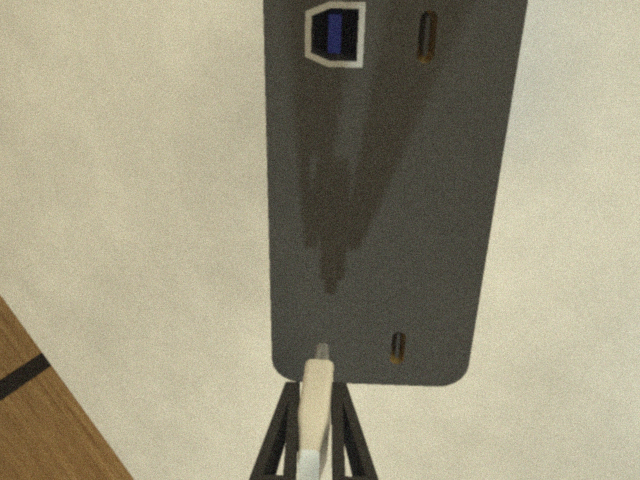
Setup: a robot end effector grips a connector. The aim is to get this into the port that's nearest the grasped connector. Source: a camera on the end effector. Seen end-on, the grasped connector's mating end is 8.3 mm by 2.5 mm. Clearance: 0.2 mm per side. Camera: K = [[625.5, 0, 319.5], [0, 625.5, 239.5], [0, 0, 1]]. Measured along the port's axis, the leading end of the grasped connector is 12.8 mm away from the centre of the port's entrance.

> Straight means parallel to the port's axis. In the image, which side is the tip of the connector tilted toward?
Right

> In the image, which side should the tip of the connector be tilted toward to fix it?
Left

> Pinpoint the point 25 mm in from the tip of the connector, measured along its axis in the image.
[309, 461]

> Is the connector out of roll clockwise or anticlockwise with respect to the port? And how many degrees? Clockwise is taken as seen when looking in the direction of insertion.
0°

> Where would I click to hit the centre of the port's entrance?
[398, 348]

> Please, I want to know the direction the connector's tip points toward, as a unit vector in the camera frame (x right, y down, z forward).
[0.09, -0.52, 0.85]

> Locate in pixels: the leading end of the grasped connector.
[322, 358]

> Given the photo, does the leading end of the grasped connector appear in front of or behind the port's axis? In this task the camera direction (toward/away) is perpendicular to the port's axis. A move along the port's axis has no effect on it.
In front

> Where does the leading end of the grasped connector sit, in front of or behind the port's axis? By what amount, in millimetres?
In front, 8 mm

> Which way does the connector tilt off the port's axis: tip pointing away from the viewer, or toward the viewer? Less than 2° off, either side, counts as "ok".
Toward

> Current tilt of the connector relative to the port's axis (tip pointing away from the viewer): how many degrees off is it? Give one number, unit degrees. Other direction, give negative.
-3

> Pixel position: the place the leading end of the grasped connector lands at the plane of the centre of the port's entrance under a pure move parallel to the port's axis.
[324, 320]

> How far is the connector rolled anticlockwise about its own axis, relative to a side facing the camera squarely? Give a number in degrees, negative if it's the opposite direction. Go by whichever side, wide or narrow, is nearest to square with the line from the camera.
5

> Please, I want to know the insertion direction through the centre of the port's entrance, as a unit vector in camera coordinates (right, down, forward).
[0.03, -0.47, 0.88]
